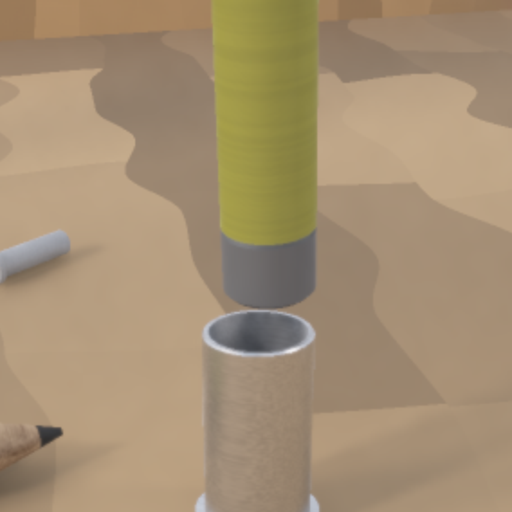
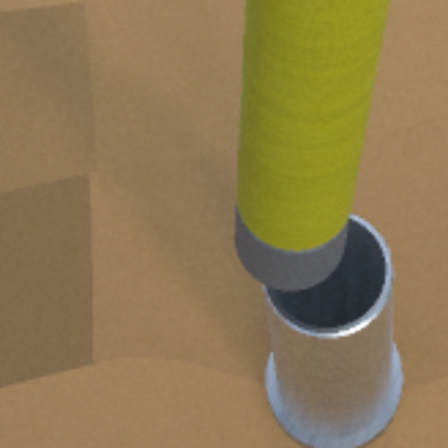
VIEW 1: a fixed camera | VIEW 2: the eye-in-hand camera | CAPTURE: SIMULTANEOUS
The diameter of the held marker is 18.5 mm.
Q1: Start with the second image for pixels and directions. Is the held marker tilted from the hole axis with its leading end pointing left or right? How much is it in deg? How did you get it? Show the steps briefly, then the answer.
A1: Leading end at (289, 238)
50 mm back along its center line: (310, 56)
If it were straight, that would be at (270, 49)
The difference has a component of 39.8 px right
At about 7.34 px/mm, that's 39.8 / 7.34 = 5.4 mm
Its upper end leans asin(5.4 / 50) = 6° that way, so its leading end points left
So: left, 6°

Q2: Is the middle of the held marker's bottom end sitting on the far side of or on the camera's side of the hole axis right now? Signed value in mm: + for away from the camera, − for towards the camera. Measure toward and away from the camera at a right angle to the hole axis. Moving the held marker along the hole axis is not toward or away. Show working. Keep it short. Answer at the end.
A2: The second image: leading end at (289, 238), hole at (327, 268)
The first image: leading end at (269, 289), hole at (258, 331)
Let g be the gap along the axis, d the offset away from the second image's camera, and s the offset to the right in the second image
s ≈ -6.0 mm
In the second image it looks 5.0 mm out along the axis: 0.46 g + 0.89 d + 0.03 s = 5.0
In the first image it looks 8.3 mm out along the axis: 0.92 g + 0.03 d - 0.4 s = 8.3
Solving: g = 6.3 mm, d = 2.5 mm
So: 2.5

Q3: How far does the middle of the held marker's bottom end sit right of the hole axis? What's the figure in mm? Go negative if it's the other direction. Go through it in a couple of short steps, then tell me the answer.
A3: Leading end at (289, 238), hole at (327, 268)
Gap along the axis ≈ 6.4 mm
Pushed straight in, it lands at (291, 257)
Its miss has a component of 35.2 px left
Scale that way ≈ 5.91 px/mm
Offset = 35.2 / 5.91 = 6.0 mm
So: -6.0

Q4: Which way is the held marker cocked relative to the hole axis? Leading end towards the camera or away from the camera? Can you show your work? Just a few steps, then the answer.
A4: If it were straight, the held marker would be seen about 29° from end-on
It's seen about 27° from end-on
Its upper end leans 29 - 27 = 2° towards the camera, so its leading end points away from the camera
So: away
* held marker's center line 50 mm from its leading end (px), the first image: (265, 36)
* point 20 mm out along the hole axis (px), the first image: (258, 234)
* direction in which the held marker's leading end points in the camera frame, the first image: [0.07, 0.82, 0.56]
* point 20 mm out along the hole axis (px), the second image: (324, 205)
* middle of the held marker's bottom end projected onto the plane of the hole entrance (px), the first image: (269, 318)
